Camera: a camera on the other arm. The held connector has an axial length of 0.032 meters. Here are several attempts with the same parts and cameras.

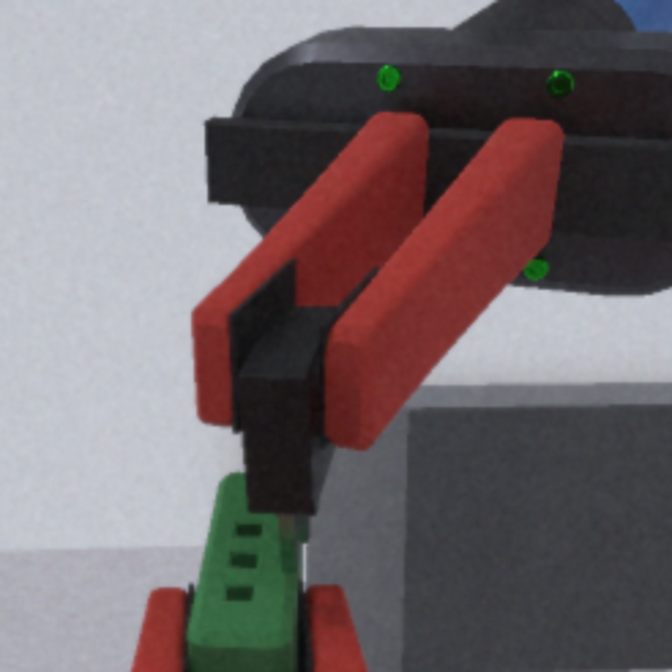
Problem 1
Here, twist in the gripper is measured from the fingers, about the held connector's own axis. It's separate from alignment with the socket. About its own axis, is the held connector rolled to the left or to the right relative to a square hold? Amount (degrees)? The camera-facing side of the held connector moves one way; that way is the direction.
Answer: 10° right
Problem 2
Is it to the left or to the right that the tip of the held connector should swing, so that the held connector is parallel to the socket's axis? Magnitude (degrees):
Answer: 3° left
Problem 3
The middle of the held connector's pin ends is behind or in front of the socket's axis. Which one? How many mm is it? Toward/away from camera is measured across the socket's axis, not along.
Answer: 4.4 mm behind
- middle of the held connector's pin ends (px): (301, 538)
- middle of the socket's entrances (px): (244, 558)
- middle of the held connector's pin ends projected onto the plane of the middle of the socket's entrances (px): (301, 540)
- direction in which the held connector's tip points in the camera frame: [0.09, 0.84, 0.53]

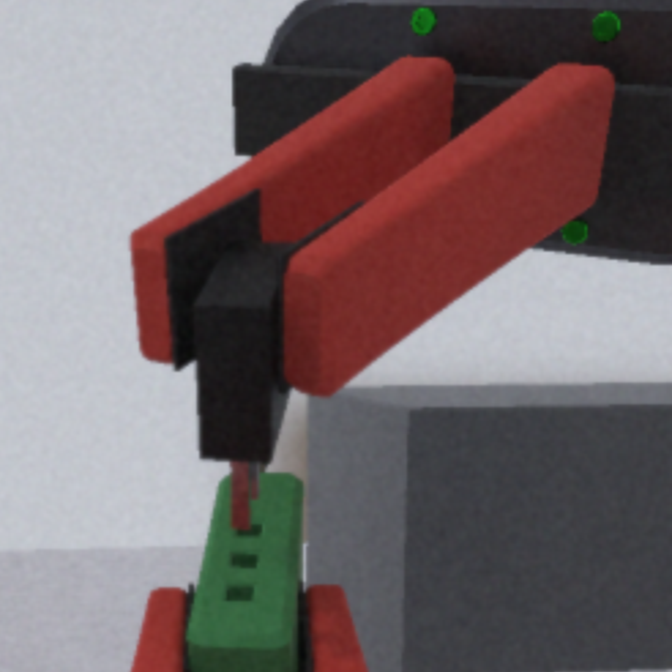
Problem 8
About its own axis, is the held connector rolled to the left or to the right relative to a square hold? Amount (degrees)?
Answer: 21° right
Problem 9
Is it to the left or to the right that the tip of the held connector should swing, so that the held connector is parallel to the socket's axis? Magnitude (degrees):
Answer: 1° right
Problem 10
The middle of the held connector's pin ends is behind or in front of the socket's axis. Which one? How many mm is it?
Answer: 1.5 mm in front
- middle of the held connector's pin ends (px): (250, 494)
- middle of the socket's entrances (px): (244, 558)
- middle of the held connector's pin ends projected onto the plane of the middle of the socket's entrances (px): (252, 564)
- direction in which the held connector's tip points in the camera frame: [0.03, 0.85, 0.53]

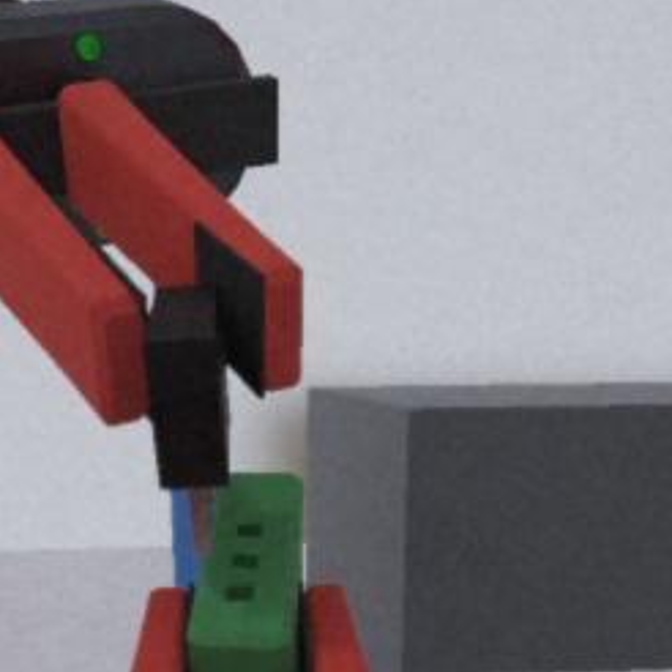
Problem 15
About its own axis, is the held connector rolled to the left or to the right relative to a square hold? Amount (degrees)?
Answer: 23° left
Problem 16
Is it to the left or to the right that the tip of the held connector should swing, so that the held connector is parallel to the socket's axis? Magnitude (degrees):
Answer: 2° left
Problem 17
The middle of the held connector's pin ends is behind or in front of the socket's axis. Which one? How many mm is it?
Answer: 1.1 mm behind
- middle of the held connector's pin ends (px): (205, 524)
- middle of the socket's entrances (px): (244, 558)
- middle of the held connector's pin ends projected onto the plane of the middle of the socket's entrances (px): (206, 555)
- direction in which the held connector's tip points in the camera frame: [0.08, 0.88, 0.47]
